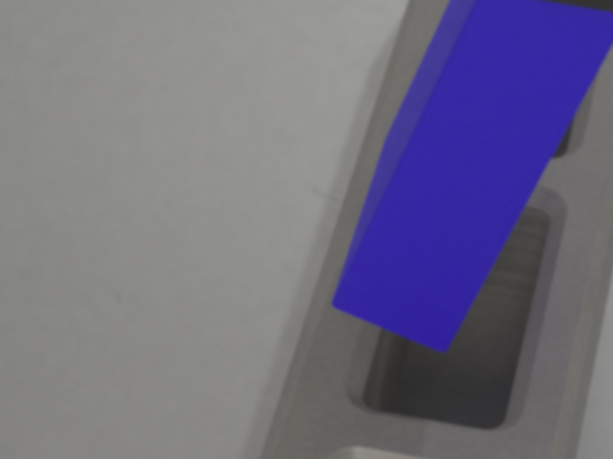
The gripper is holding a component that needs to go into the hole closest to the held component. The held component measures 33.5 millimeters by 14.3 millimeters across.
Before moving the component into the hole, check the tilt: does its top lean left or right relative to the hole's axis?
right

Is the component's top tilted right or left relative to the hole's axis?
right

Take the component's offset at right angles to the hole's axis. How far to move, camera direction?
1.2 mm toward the camera.

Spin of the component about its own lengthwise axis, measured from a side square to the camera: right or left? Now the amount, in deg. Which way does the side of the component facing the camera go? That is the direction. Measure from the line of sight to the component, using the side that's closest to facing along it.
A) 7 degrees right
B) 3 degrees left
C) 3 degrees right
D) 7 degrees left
A

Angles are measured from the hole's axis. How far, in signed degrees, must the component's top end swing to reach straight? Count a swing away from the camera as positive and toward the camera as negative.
-5°

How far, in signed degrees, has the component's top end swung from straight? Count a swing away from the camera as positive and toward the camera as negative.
+5°

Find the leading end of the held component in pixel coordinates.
(414, 240)

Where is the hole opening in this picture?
(460, 294)

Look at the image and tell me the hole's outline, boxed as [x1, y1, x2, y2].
[357, 179, 554, 422]

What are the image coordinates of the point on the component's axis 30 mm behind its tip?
(508, 52)

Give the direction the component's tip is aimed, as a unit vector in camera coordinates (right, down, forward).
[-0.30, 0.70, 0.65]

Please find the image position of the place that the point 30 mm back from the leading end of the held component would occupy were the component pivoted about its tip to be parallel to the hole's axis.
(415, 54)

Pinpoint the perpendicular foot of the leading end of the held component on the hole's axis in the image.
(461, 248)

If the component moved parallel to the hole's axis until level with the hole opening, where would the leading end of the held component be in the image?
(414, 285)
